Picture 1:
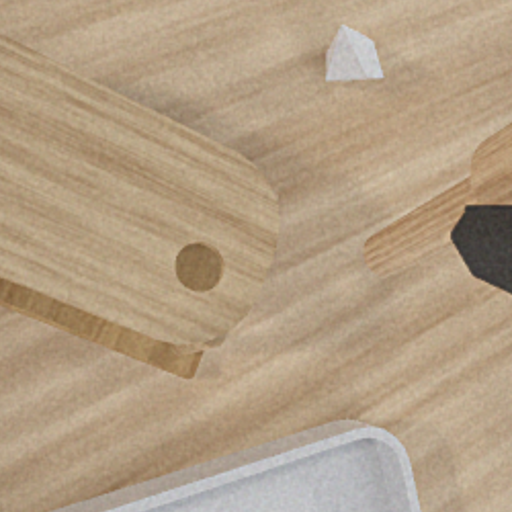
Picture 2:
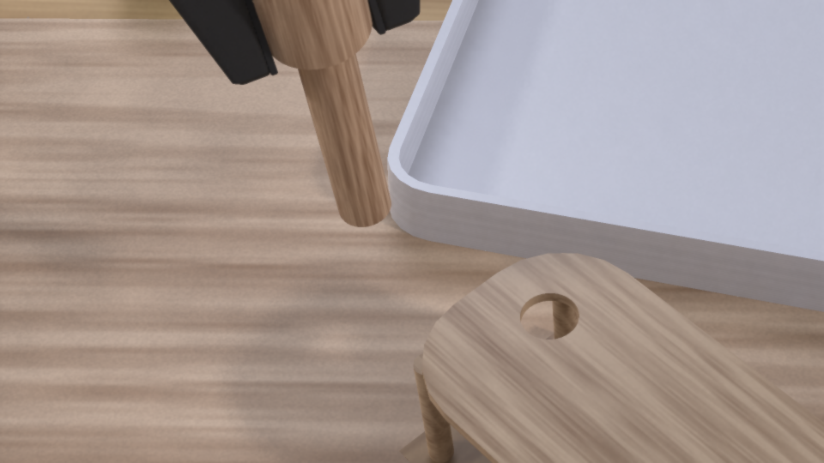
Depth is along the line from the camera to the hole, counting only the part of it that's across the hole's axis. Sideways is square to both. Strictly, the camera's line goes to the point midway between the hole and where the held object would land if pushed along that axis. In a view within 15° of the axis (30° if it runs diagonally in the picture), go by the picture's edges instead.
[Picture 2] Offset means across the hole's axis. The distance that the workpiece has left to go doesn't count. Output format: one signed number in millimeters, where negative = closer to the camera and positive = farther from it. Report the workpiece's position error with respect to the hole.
18.6
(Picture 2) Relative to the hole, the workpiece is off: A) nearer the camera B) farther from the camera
B
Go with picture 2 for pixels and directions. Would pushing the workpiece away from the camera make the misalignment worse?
Yes
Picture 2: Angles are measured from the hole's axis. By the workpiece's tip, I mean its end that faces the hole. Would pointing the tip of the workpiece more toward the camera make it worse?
No
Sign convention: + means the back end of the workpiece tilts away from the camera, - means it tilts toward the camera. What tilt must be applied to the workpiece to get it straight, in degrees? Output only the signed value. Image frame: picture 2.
+4
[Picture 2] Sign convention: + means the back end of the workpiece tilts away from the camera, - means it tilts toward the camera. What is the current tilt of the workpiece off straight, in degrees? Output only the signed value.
-4
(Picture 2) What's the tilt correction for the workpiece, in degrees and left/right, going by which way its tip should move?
2° left
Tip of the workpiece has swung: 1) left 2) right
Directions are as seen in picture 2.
2
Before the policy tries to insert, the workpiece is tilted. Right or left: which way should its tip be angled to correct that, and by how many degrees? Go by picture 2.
Left, 2 degrees
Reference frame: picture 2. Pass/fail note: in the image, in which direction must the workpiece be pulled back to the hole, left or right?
Right
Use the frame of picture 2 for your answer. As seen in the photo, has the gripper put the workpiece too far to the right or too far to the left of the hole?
It has put it too far to the left.
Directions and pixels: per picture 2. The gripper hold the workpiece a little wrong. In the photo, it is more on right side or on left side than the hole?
Left side
